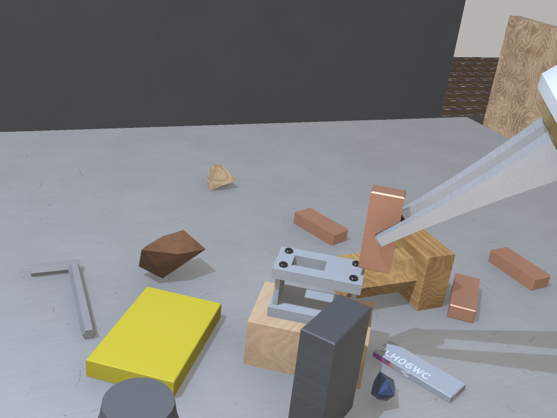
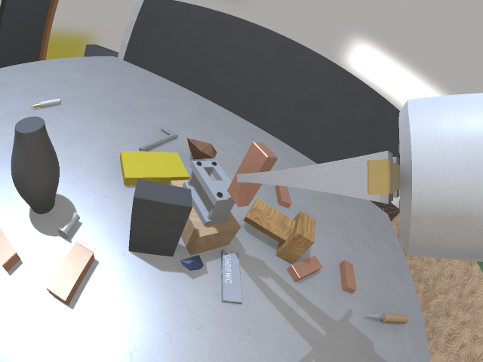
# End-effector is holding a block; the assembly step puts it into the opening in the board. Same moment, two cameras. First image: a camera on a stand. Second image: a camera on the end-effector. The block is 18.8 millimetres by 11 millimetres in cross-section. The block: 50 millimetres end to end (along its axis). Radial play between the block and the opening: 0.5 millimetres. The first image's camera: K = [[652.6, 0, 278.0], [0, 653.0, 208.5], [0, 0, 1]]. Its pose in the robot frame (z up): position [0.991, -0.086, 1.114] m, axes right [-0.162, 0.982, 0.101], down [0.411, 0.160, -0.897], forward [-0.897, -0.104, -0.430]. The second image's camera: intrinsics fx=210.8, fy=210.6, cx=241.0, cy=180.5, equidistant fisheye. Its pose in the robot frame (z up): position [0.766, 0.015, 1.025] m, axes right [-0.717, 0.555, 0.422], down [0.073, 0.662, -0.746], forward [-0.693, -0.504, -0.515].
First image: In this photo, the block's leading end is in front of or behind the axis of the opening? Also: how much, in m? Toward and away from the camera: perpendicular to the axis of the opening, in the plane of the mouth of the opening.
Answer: 0.0006 m in front

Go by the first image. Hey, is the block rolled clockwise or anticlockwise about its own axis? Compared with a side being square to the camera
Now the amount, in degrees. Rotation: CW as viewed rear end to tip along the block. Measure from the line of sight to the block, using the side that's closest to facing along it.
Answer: 1° clockwise
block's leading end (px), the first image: (374, 266)
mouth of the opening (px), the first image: (309, 263)
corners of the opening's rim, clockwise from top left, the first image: (295, 255), (326, 261), (324, 271), (291, 264)
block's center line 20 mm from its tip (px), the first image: (380, 237)
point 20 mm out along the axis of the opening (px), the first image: (313, 233)
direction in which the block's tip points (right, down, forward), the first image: [-0.09, 0.89, 0.44]
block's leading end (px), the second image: (237, 198)
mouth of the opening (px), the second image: (213, 173)
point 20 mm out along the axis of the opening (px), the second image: (221, 156)
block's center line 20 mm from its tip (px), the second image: (247, 180)
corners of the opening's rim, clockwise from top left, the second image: (203, 167), (213, 167), (223, 180), (212, 181)
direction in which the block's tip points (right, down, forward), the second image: [-0.41, 0.75, 0.52]
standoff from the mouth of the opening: 0.0056 m
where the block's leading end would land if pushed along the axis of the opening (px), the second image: (234, 203)
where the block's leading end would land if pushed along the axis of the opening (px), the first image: (373, 274)
